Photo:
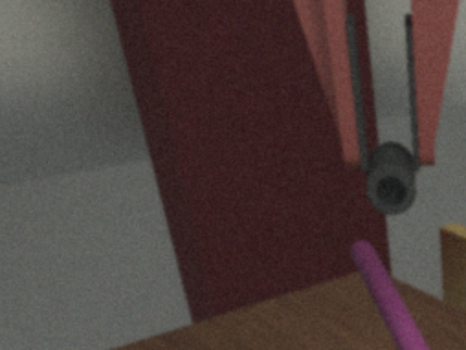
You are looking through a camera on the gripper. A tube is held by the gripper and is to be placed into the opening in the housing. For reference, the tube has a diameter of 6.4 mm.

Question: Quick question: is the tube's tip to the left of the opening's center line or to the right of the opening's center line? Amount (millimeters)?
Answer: 7 mm left

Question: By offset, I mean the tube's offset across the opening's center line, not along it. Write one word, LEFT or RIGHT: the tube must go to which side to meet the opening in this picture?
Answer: RIGHT

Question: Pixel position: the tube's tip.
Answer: (362, 251)

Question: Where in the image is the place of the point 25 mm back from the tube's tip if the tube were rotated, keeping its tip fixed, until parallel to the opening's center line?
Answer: (358, 291)

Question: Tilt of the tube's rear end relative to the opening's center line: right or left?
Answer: Right

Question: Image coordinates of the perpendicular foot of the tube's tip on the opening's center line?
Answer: (390, 213)

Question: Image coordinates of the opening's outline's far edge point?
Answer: (390, 205)

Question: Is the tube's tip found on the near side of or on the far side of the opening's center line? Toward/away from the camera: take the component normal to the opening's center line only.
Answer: Far side

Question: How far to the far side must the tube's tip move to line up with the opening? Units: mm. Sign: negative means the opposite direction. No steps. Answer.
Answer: -11

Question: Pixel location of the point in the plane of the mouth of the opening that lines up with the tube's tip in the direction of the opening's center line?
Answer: (364, 228)

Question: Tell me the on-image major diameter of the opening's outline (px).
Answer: 30

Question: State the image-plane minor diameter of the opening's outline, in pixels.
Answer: 28

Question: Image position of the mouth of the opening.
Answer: (391, 191)
